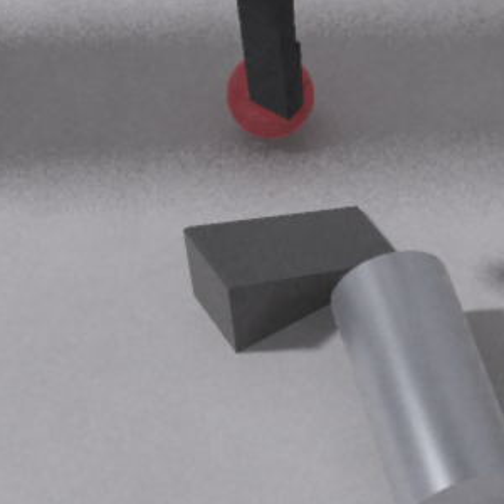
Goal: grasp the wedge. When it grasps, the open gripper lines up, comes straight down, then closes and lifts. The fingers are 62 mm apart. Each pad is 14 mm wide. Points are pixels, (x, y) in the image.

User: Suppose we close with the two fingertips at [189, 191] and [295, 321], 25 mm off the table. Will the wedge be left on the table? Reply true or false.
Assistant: false
